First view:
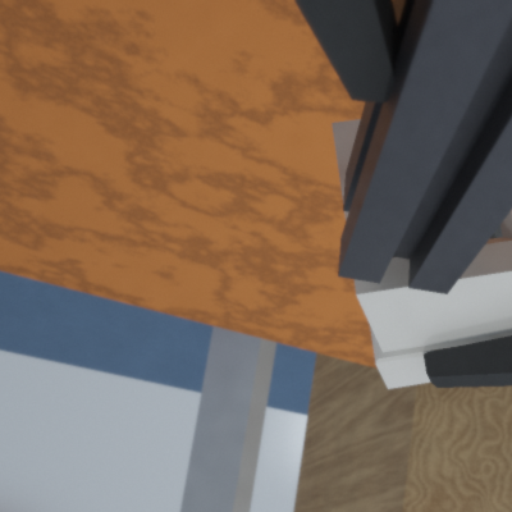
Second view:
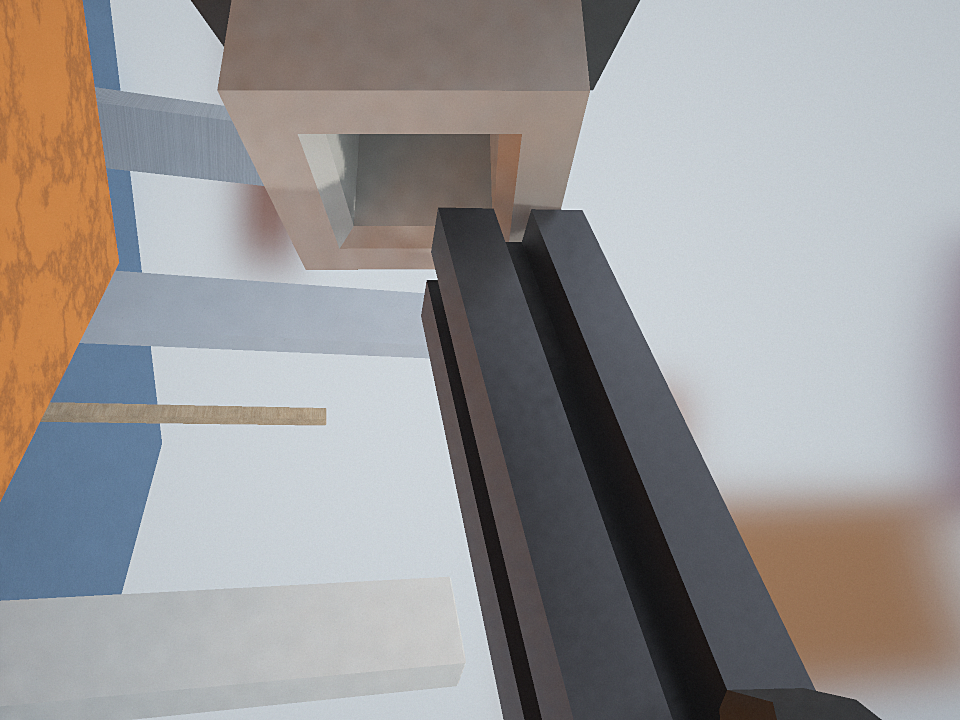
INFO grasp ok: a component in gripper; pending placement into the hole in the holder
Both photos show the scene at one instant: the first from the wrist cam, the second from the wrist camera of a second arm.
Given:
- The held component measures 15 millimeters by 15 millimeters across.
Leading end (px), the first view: [397, 234]
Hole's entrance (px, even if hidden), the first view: [442, 192]
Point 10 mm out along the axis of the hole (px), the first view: [434, 149]
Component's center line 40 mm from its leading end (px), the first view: [473, 75]
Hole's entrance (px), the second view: [418, 199]
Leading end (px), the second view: [497, 265]
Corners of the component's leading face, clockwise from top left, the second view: [438, 207], [582, 210], [545, 312], [420, 315]
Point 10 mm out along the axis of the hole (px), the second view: [416, 290]
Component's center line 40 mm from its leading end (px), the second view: [626, 659]
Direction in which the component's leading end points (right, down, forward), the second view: [-0.21, -0.77, 0.61]
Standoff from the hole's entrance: 3.6 mm
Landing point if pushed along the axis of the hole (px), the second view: [496, 237]
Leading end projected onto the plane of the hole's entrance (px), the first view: [401, 247]
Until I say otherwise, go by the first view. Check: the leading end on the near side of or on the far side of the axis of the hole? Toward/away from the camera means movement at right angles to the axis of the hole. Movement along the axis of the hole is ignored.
Near side
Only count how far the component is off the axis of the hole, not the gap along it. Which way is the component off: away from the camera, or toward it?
toward
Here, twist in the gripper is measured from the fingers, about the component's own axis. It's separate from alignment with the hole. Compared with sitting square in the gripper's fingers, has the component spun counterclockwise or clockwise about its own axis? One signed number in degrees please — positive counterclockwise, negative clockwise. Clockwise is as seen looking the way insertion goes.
-1
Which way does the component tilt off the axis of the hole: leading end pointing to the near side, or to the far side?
Far side
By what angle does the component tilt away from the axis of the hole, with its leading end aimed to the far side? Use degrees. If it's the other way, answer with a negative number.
12
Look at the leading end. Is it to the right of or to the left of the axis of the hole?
Left
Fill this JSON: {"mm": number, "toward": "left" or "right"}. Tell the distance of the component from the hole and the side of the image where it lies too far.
{"mm": 7.6, "toward": "left"}
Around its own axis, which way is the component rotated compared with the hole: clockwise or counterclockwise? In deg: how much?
Clockwise, 11°
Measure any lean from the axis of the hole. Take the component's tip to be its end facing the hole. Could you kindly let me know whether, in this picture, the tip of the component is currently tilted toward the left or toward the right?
The tip is tilted toward the left.
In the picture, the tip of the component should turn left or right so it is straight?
right
